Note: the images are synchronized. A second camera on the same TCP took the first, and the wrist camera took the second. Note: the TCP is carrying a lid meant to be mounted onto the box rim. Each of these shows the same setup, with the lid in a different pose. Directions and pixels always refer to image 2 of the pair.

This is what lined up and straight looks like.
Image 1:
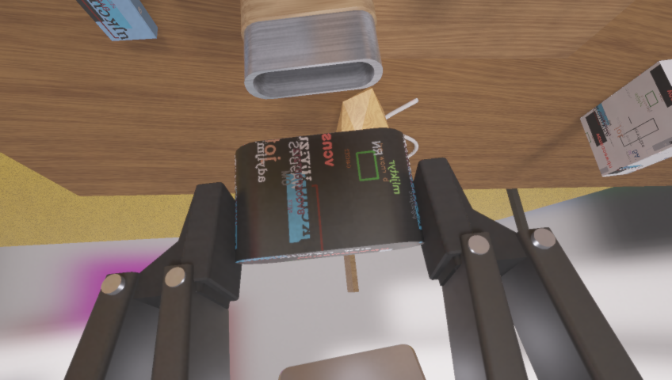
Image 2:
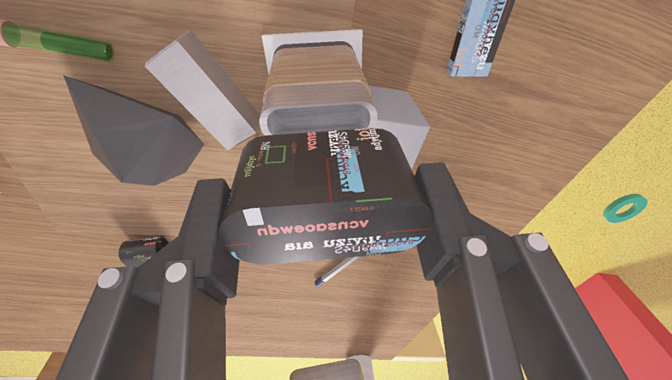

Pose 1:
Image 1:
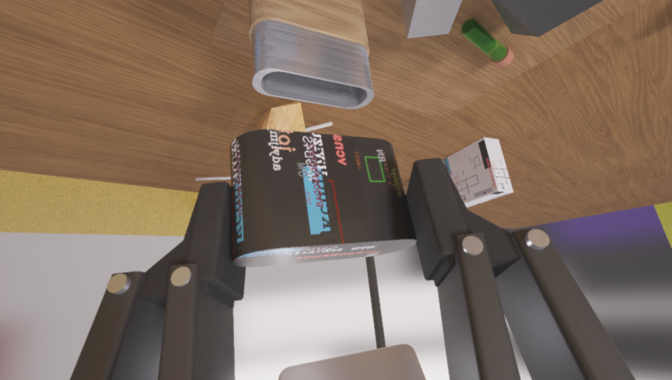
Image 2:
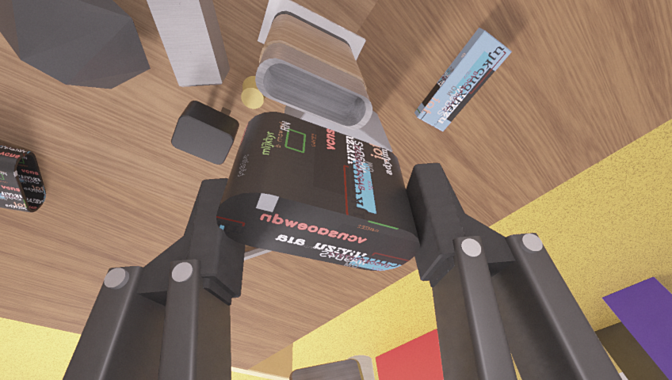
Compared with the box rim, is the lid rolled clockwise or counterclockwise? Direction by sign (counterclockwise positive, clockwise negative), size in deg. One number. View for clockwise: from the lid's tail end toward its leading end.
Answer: 2
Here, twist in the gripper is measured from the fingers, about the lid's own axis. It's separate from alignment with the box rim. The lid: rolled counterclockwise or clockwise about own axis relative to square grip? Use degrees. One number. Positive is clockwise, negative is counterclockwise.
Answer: 25
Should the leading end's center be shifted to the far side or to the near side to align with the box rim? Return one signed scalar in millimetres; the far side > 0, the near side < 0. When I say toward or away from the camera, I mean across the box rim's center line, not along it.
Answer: -8.9

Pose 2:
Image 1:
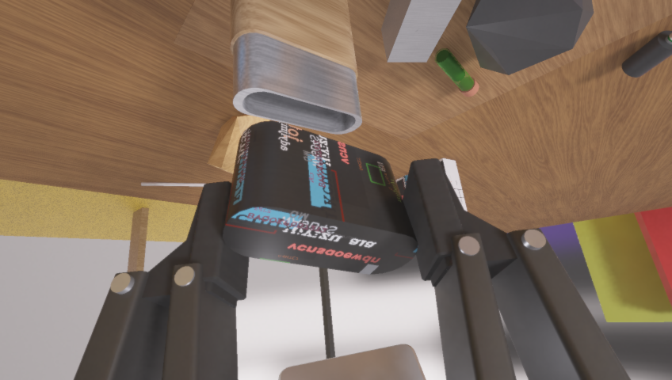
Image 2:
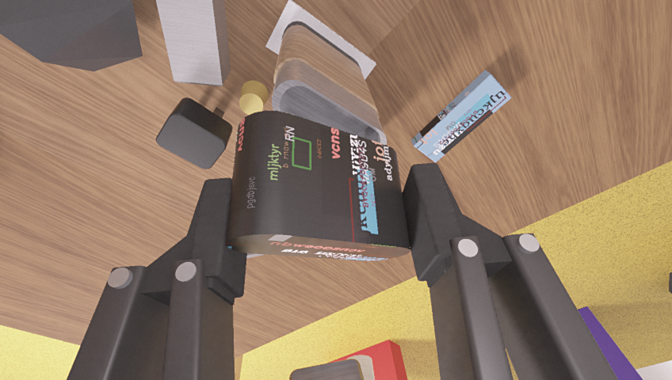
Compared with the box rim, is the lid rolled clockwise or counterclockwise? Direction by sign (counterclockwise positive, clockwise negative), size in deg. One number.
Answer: 5
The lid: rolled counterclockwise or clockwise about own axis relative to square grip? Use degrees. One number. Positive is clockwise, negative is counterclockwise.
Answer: 31
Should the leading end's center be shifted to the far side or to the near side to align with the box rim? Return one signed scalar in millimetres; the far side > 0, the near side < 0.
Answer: 2.4

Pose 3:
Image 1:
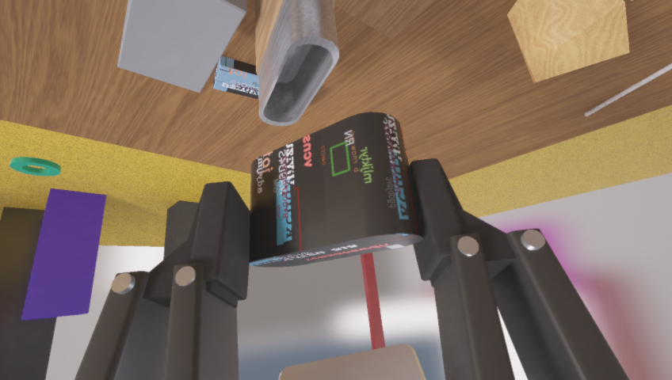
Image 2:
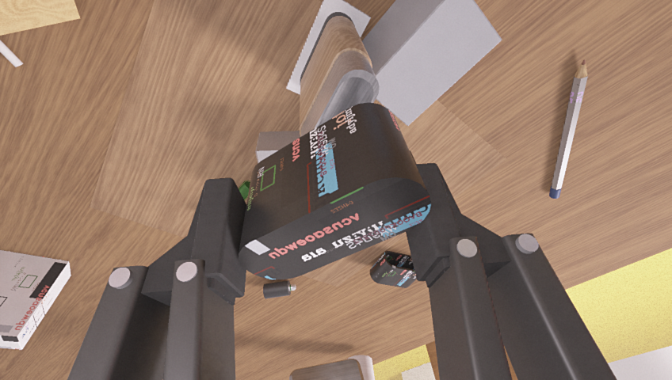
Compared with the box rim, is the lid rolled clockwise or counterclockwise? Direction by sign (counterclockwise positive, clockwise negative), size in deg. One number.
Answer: -30
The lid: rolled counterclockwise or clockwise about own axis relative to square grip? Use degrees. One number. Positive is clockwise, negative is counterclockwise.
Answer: -30
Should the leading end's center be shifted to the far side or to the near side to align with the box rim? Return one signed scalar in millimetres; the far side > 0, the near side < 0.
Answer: 2.6
